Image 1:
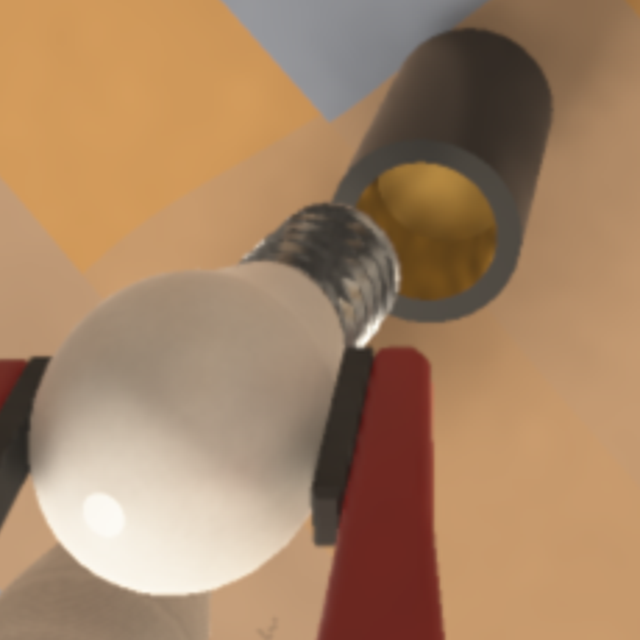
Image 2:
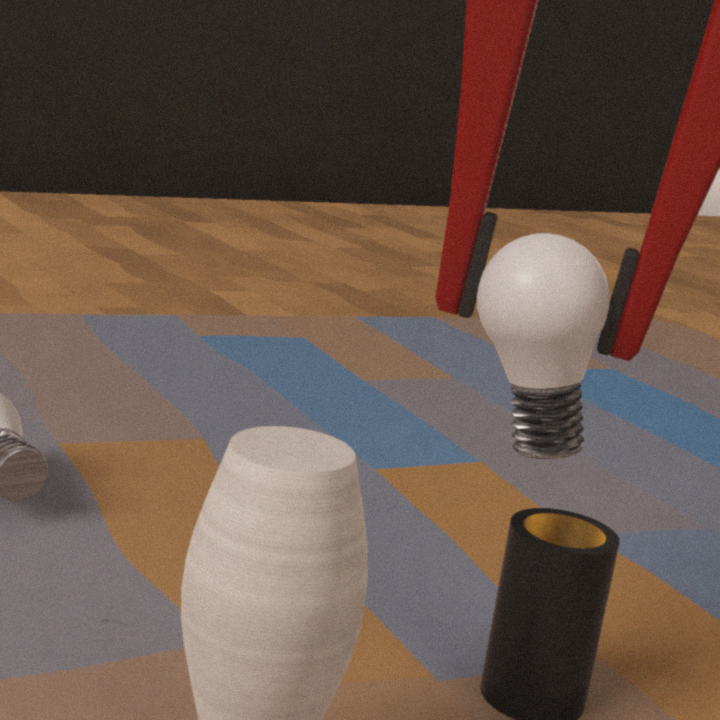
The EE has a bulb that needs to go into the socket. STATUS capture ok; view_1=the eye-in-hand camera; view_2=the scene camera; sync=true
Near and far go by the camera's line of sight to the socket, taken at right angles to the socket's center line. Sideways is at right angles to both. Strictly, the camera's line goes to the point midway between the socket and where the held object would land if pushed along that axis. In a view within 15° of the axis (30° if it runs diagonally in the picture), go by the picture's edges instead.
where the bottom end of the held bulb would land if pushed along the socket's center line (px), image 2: (535, 517)
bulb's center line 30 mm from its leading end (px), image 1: (151, 464)
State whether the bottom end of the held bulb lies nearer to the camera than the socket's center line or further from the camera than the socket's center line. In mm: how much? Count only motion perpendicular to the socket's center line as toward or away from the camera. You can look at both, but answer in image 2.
further, 3 mm
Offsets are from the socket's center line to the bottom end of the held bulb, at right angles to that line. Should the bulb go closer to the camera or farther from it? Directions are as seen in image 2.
Closer
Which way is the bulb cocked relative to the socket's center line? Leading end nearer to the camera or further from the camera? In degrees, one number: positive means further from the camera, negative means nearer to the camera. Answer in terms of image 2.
0
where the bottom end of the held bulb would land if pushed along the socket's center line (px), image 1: (368, 201)
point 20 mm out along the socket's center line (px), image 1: (382, 344)
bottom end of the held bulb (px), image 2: (548, 449)
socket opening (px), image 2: (564, 530)
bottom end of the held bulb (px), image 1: (338, 264)
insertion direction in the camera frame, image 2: [-0.13, 0.95, 0.27]
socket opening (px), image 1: (424, 232)
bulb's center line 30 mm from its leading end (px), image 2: (541, 270)
